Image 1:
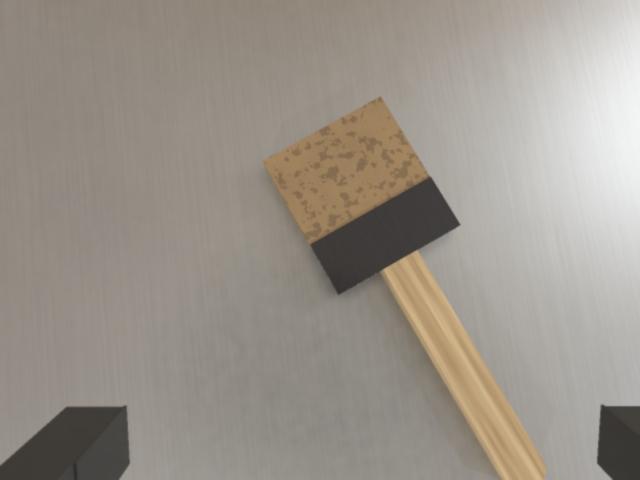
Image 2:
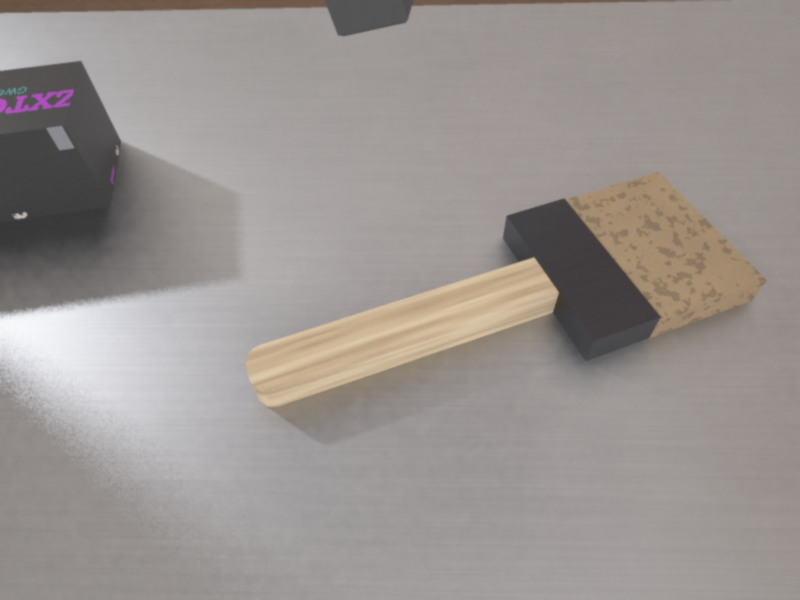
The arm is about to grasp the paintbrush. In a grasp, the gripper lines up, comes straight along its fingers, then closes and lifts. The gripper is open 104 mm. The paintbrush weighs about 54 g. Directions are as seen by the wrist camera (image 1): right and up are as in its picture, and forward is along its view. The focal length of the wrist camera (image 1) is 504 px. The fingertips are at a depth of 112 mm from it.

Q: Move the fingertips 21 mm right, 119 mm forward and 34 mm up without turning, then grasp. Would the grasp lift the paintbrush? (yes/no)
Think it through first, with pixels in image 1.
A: Open fingertips: [274, 260] and [501, 260]
Their height above the table: 8 mm
Way in: clear.
The fingers overlap it by 7 mm from their tips.
Width at the pads: 52 mm
Once gripped, the pads press on it about 25° from head-on.
Weight: about 54 g
Center of mass: [393, 253]
The pads can hold that.
Answer: yes

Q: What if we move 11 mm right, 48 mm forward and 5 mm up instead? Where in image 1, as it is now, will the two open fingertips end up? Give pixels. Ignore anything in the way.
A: [220, 359] and [549, 358]

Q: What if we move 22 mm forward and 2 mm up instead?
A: [159, 395] and [553, 394]

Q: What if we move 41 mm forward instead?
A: [179, 382] and [523, 382]

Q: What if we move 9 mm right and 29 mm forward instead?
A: [201, 394] and [574, 394]

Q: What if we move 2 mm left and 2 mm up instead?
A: [120, 426] and [590, 425]

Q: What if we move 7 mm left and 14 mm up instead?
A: [96, 369] and [565, 368]

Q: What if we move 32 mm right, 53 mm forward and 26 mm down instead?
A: [287, 451] and [605, 451]

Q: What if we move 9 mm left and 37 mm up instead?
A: [86, 268] and [555, 266]
